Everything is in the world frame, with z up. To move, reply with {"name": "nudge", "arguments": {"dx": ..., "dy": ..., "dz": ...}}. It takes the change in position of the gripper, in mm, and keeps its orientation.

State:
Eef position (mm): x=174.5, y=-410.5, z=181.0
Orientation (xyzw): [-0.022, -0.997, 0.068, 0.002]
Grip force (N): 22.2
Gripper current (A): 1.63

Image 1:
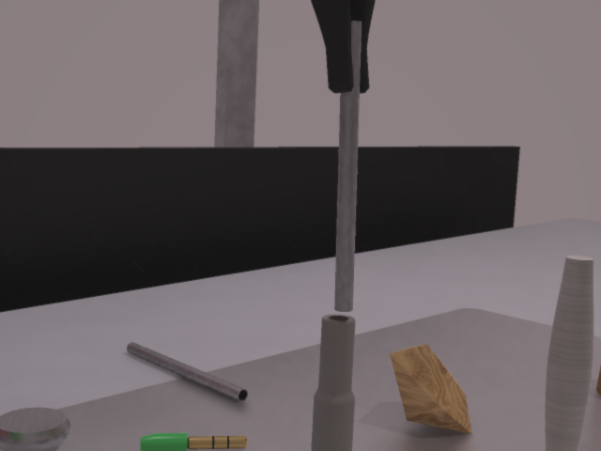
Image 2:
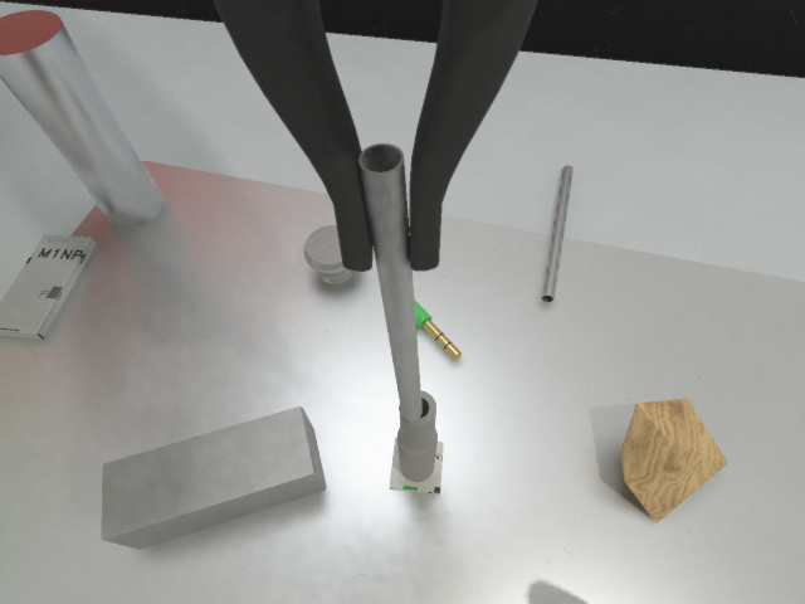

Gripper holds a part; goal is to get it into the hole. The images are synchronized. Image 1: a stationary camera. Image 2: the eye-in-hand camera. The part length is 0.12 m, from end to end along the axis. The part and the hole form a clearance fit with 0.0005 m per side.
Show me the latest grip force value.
22.2 N
